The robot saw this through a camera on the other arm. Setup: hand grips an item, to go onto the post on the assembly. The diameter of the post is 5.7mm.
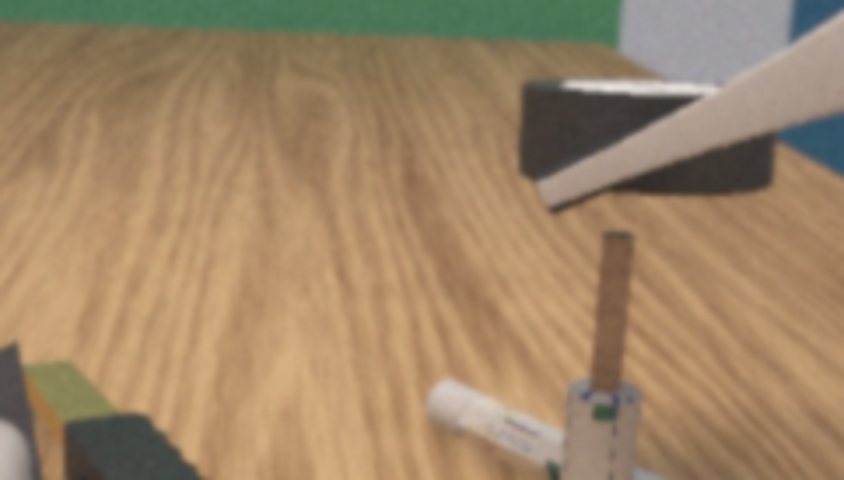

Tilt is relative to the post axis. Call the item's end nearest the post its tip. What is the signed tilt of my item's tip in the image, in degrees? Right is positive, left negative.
1.9°
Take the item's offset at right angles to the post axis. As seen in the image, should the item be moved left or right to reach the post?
Left
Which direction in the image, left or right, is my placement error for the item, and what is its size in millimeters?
Right, 3.4 mm
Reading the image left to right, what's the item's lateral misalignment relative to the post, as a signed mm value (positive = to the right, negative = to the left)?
+3.4 mm
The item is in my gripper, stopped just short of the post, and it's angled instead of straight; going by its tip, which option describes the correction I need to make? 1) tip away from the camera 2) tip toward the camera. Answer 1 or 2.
1
